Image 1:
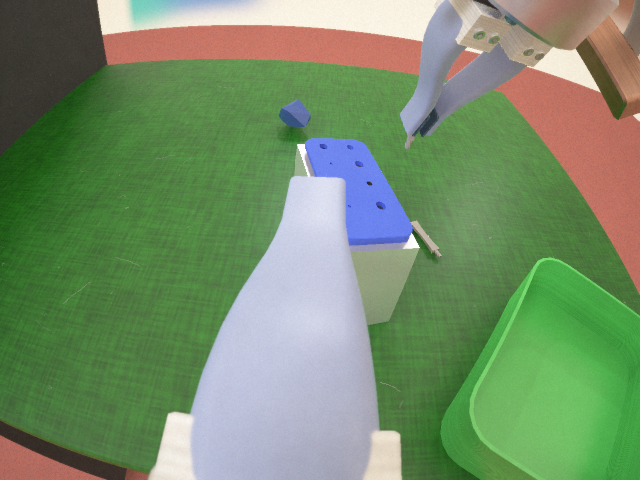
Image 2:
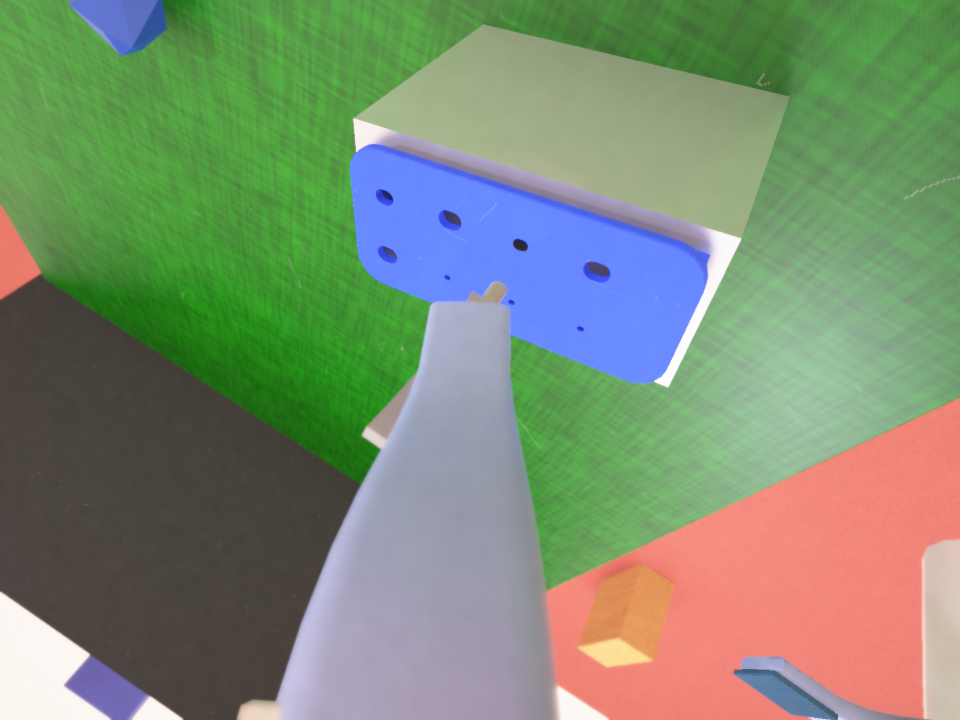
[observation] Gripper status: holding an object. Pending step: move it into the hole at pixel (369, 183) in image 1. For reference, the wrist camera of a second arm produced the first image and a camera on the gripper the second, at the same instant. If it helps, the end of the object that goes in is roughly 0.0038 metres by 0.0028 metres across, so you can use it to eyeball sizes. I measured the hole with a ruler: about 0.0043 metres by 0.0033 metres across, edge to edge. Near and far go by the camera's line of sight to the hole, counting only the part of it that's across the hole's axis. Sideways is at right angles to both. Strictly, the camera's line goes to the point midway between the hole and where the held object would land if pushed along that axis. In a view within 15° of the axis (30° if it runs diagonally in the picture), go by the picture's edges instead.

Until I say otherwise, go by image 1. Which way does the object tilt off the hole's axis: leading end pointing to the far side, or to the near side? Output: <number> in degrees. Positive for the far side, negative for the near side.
2

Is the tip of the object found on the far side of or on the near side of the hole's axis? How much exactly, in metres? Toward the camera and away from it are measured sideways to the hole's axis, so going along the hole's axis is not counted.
0.0011 m to the near side

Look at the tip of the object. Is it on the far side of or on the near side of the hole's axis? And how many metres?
0.0011 m to the near side

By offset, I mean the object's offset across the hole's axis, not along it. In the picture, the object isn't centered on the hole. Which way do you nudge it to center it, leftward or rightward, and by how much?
Leftward, 14.7 mm

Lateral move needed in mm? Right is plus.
-14.7 mm

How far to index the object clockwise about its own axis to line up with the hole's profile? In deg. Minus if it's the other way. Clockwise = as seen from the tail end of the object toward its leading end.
-21

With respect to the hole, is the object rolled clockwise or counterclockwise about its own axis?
Clockwise

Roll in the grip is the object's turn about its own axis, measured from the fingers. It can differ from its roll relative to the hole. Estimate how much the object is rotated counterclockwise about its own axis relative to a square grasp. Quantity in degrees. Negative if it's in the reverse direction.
-25

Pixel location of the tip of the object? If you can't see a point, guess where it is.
(406, 147)

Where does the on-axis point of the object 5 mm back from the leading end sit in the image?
(409, 140)

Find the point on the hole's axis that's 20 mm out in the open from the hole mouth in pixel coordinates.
(377, 157)

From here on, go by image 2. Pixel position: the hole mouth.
(520, 245)

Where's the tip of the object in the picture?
(500, 286)

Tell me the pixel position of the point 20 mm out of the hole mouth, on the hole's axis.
(487, 284)

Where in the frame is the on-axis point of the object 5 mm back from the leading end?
(490, 300)

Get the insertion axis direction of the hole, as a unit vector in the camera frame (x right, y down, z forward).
[0.46, -0.62, 0.63]

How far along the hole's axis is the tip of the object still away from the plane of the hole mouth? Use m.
0.0332 m

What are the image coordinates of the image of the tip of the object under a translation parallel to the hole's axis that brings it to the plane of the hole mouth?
(557, 215)

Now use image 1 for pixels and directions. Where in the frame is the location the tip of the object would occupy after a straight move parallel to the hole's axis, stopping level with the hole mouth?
(391, 191)
